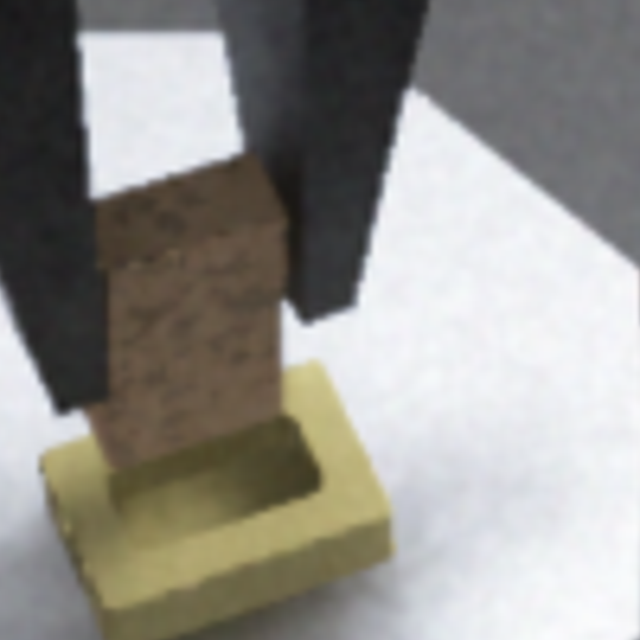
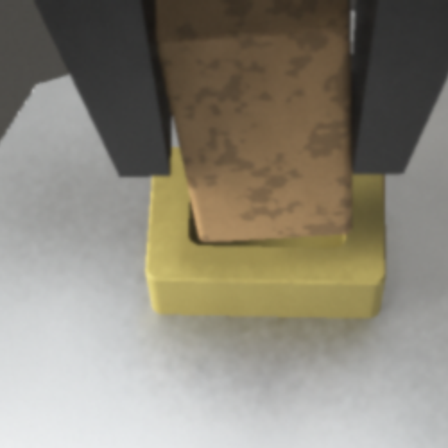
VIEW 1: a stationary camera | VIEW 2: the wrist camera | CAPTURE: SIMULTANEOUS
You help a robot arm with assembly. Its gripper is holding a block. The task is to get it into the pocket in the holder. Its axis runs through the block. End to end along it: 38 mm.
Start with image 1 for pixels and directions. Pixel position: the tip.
(182,410)
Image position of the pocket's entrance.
(214,481)
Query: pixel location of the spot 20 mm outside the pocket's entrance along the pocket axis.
(202,387)
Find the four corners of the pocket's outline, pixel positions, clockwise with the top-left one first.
(99,474), (292,408), (329,489), (135,556)
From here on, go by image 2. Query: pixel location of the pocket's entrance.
(267,212)
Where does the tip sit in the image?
(275,208)
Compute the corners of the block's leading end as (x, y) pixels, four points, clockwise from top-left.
(199,183), (350,174), (352,235), (199,243)
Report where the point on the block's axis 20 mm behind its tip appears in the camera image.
(264,112)
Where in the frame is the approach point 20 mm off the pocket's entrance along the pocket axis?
(267,122)
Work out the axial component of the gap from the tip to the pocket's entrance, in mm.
8.3 mm
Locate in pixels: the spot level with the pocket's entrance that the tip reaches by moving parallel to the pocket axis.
(274,243)
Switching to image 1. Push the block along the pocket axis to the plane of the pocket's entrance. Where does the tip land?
(188,449)
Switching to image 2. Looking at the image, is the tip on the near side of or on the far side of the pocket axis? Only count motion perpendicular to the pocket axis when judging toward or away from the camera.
Near side
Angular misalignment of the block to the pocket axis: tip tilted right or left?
Right
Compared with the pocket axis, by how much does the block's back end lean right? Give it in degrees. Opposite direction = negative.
-4
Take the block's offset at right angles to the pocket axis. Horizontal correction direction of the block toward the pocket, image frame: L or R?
L
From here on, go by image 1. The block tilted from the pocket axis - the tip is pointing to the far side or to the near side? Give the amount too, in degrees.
Near side, 1°
